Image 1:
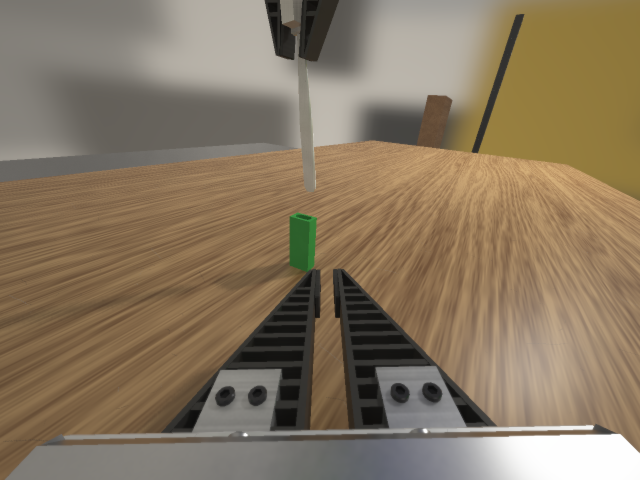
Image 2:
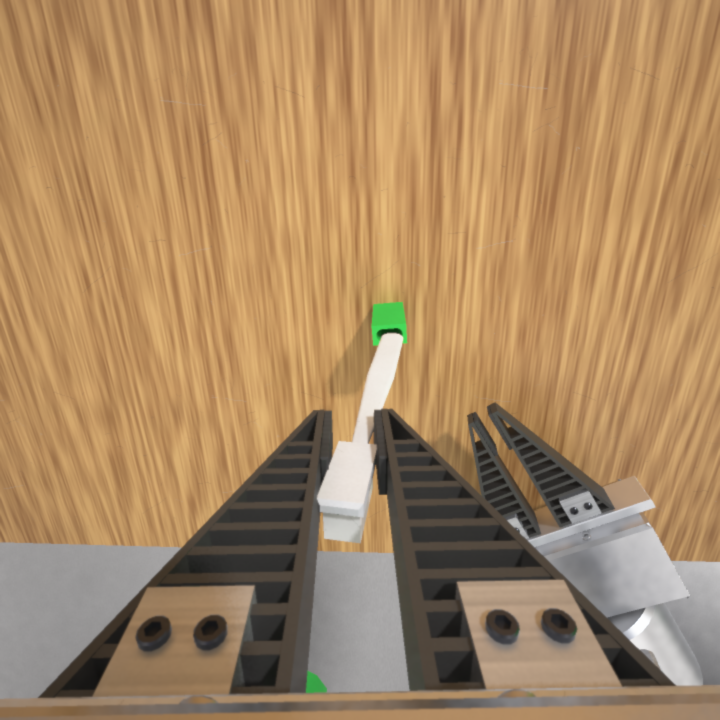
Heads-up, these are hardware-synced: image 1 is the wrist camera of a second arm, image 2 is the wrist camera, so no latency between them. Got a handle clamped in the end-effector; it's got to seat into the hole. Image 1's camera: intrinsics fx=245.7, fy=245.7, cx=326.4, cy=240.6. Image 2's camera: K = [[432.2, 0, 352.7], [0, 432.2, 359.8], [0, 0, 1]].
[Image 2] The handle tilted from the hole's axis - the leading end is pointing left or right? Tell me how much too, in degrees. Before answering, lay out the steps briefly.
Leading end at (393, 335)
50 mm back along its center line: (379, 378)
If it were straight, that would be at (395, 378)
The difference has a component of 16.0 px left
At about 2.65 px/mm, that's 16.0 / 2.65 = 6.0 mm
Its rear end leans asin(6.0 / 50) = 7° that way, so its leading end points right
So: right, 7 degrees

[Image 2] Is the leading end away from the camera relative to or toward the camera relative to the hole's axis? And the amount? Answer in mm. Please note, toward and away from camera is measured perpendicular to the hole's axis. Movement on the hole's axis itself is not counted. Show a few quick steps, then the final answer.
Image 2: leading end at (393, 335), hole at (389, 334)
Image 1: leading end at (310, 191), hole at (303, 216)
Let g be the gap along the axis, d the offset away from image 2's camera, and s the offset to the right in image 2
s ≈ 1.8 mm
In image 2 it looks 0.4 mm out along the axis: 0.32 g + 0.95 d - 0.01 s = 0.4
In image 1 it looks 19.6 mm out along the axis: 0.93 g - 0.31 d - 0.2 s = 19.6
Solving: g = 19.4 mm, d = -6.1 mm
So: toward, 6.1 mm

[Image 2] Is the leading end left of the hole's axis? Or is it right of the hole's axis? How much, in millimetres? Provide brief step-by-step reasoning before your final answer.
Leading end at (393, 335), hole at (389, 334)
Gap along the axis ≈ 19.5 mm
Pushed straight in, it lands at (392, 323)
Its miss has a component of 3.5 px right
Scale that way ≈ 1.9 px/mm
Offset = 3.5 / 1.9 = 1.8 mm
So: right, 1.8 mm

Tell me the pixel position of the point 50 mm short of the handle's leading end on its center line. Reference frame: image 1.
(305, 118)

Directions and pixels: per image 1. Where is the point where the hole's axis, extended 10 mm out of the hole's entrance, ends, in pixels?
(303, 204)

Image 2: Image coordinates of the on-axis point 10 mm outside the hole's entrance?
(389, 341)

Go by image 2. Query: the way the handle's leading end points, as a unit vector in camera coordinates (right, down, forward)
[0.18, -0.38, 0.91]

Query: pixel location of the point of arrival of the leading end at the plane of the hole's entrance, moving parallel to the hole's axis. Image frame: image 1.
(309, 215)

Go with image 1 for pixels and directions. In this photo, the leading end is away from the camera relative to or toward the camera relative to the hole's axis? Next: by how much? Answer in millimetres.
away, 4.2 mm
